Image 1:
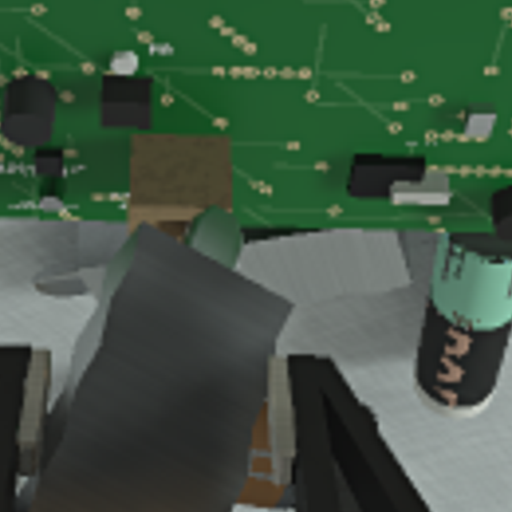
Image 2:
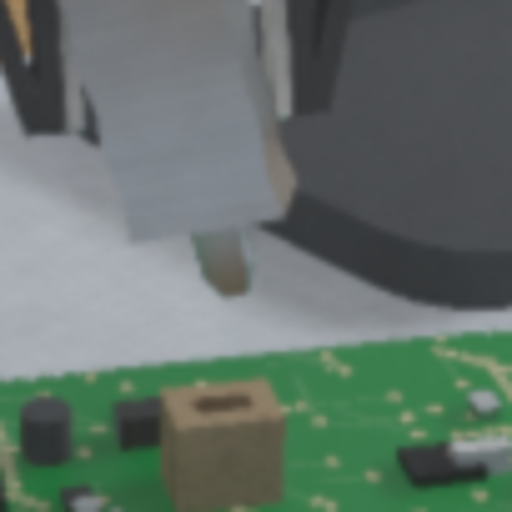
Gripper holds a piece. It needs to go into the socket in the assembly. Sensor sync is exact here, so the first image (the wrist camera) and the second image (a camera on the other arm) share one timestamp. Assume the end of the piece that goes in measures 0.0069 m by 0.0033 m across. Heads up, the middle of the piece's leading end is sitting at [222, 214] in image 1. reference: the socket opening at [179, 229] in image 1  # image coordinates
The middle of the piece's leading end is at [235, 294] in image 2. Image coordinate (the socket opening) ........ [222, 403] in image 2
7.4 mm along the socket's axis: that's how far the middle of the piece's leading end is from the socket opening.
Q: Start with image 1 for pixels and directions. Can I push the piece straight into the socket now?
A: Not yet. Swing the piece's back end 15 deg to the right and 6 deg away from the viewer, pivoting on its tip. Roll it 24 deg anticlockwise, as seen from its back end. Move the piece 5.4 mm to the left and 13.6 mm away from the viewer. Then push it straight in.
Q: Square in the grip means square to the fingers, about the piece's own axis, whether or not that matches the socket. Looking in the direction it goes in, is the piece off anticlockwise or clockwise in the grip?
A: clockwise
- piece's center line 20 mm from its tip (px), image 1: [177, 347]
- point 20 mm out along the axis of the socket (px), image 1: [176, 364]
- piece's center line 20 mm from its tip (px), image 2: [194, 144]
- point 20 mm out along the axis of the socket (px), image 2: [225, 250]
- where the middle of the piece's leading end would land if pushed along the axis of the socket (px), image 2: [234, 347]
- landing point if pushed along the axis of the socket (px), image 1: [222, 165]
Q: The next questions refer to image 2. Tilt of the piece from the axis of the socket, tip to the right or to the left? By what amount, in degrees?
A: 16 deg right
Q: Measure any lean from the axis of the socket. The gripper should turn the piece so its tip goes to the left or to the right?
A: So the tip goes to the left.
